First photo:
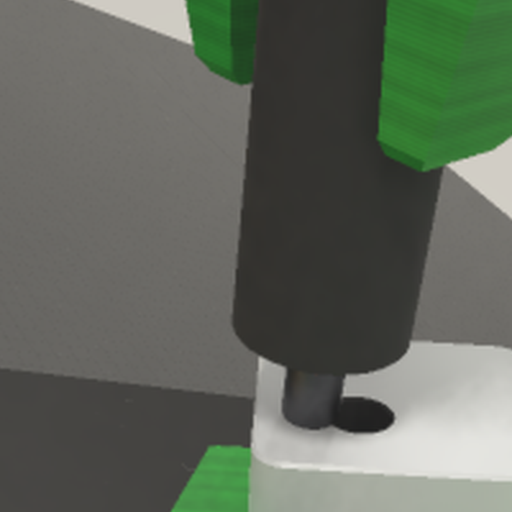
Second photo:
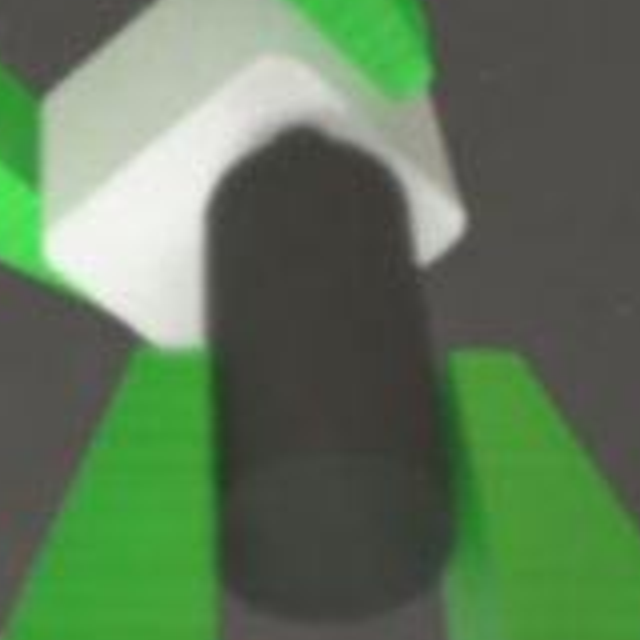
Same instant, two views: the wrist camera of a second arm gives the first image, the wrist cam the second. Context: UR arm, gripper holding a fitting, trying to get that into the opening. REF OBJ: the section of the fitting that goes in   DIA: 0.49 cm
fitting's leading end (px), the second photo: [300, 149]
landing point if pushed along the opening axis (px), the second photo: [300, 147]

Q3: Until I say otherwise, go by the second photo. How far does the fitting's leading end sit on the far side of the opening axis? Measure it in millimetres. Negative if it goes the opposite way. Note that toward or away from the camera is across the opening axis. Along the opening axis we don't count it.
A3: -2.9
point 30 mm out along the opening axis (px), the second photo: [314, 486]
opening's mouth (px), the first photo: [358, 414]
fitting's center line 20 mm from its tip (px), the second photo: [315, 336]

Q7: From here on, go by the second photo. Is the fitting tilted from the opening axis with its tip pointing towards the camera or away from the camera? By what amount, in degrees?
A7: away, 0.9°
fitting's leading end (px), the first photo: [309, 413]
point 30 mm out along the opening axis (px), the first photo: [397, 47]
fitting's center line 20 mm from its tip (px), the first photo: [340, 187]

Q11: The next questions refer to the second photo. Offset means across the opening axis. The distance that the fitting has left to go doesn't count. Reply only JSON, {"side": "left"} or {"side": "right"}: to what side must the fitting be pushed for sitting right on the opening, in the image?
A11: {"side": "left"}

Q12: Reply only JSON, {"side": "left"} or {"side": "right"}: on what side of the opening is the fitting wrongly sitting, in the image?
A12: {"side": "right"}
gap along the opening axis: 0.3 mm
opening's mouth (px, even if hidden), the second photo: [264, 187]

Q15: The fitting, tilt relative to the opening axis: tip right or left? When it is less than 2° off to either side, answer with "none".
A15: right

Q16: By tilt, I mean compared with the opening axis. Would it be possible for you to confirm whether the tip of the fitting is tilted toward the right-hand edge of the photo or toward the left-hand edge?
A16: It is tilted toward the right-hand edge.
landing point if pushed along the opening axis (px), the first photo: [309, 416]
